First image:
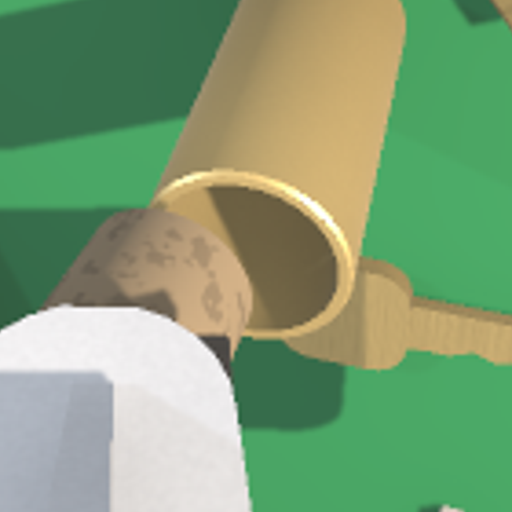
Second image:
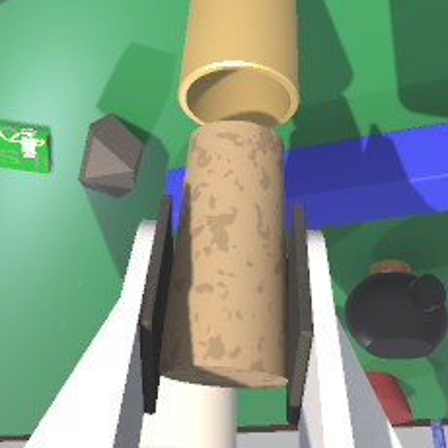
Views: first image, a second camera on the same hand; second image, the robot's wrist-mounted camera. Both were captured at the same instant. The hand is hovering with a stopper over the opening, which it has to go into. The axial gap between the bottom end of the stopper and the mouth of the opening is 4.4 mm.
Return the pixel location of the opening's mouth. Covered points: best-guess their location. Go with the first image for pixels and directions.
[243, 260]

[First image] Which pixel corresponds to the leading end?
[169, 278]

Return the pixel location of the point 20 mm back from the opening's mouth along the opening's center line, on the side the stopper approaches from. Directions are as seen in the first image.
[192, 418]

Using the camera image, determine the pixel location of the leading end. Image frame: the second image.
[236, 143]

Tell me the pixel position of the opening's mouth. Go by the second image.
[238, 101]

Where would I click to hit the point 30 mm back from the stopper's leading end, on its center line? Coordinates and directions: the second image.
[225, 326]

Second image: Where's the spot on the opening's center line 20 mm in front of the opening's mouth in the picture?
[232, 207]

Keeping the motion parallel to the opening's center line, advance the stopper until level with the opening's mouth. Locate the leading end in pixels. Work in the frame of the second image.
[237, 122]

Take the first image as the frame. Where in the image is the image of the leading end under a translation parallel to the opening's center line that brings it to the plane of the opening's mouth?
[181, 248]

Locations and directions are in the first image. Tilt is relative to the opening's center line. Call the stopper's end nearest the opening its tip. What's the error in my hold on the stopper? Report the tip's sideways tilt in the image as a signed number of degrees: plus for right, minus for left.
6°

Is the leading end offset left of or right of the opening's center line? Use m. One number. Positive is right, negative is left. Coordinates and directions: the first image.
-0.0061

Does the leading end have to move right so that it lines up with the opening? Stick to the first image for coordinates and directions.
Yes

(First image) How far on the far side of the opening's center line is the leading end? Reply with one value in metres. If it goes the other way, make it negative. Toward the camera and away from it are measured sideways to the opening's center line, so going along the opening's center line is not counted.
0.0016

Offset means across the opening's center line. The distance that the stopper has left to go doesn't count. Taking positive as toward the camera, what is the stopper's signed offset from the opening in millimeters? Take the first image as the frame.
-1.6 mm
